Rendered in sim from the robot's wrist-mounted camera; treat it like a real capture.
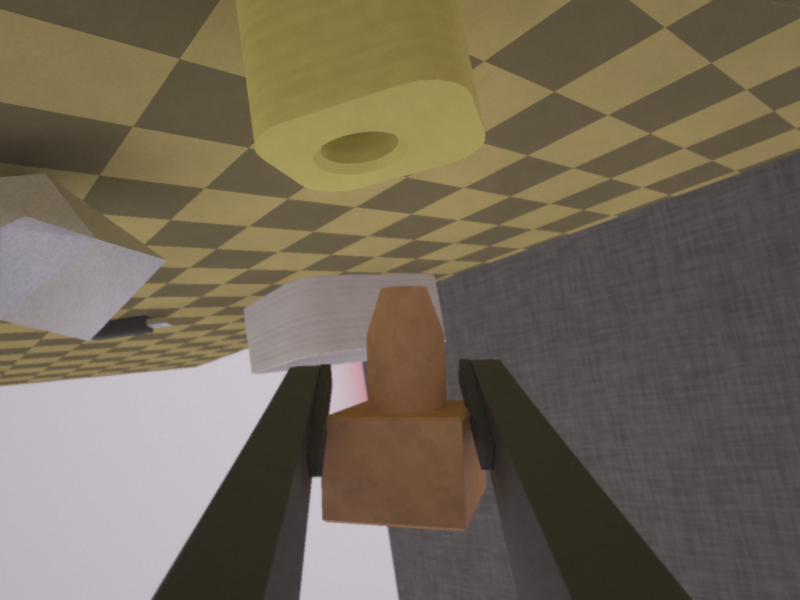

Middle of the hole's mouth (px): (361, 154)
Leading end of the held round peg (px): (403, 288)
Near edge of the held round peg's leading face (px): (403, 286)
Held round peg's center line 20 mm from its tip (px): (407, 405)
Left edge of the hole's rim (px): (322, 161)
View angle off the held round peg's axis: 85.2°
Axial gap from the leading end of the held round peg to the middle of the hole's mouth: 24.6 mm
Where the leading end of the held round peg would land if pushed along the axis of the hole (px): (380, 155)
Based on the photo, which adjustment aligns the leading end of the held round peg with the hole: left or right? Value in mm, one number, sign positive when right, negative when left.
-3.5
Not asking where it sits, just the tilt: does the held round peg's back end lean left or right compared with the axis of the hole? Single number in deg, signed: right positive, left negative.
-7.6
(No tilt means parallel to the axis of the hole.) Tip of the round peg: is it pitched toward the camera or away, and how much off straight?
Toward, 5.6°
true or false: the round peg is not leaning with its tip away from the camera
true
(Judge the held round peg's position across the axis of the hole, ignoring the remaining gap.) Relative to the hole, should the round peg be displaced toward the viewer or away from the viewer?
Toward the viewer
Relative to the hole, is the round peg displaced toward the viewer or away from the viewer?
Away from the viewer
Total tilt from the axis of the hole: 9.4°
